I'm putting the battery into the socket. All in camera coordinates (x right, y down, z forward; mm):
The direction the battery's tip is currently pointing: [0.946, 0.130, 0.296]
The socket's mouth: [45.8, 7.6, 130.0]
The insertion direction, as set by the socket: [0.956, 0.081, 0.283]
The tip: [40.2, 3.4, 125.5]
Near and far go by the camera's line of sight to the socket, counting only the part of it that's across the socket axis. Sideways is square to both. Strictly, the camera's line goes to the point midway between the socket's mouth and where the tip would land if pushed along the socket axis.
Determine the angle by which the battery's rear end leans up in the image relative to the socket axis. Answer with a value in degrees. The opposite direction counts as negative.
+3
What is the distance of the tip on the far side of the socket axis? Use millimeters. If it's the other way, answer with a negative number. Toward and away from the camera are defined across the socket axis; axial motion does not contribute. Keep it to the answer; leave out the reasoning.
-2.7
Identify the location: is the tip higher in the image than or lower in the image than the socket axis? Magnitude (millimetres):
3.6 mm higher
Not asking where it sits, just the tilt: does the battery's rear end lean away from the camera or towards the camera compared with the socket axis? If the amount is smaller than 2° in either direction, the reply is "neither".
neither
